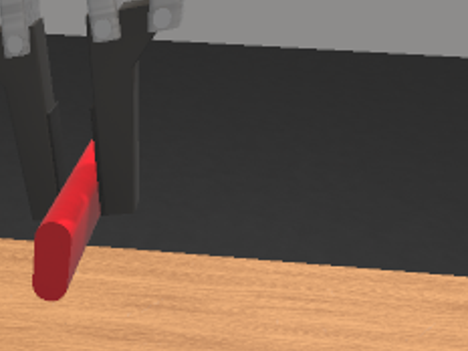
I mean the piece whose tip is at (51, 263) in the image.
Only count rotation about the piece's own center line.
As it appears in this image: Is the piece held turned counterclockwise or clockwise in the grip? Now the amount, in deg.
11.8° clockwise
